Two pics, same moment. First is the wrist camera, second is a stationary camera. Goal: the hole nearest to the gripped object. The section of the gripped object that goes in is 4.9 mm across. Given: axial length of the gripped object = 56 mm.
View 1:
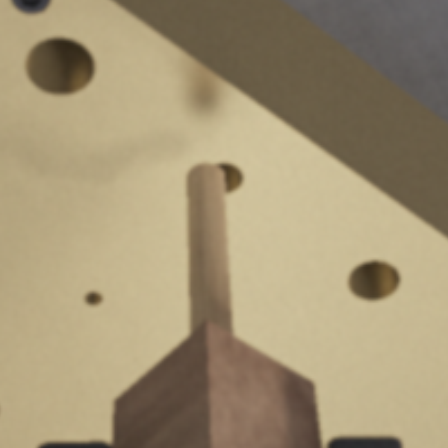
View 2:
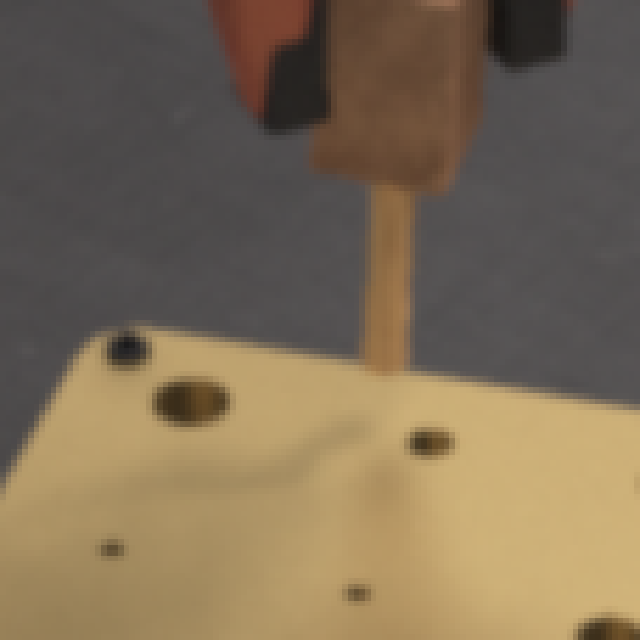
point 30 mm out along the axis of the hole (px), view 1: (227, 368)
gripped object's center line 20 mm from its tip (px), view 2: (391, 224)
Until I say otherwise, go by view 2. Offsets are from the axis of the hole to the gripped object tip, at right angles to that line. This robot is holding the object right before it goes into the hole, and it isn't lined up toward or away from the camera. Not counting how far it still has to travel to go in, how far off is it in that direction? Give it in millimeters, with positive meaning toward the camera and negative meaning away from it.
-5.2 mm
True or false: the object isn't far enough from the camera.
False
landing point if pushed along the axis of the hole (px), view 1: (205, 137)
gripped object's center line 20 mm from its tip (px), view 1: (210, 305)
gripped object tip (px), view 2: (383, 367)
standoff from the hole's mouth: 6.8 mm
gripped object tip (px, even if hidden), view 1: (205, 173)
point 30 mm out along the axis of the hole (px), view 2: (429, 223)
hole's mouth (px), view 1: (223, 178)
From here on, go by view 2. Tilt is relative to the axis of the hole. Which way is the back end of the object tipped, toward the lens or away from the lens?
Toward the lens
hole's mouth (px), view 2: (430, 442)
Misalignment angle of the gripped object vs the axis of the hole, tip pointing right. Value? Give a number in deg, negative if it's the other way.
-3
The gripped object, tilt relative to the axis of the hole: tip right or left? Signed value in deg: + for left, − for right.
+3
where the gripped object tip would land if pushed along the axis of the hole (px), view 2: (384, 415)
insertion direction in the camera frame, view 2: [0.03, 0.77, 0.64]
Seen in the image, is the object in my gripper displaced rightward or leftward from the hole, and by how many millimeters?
Leftward, 5.2 mm
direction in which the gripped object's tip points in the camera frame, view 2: [-0.02, 0.75, 0.66]
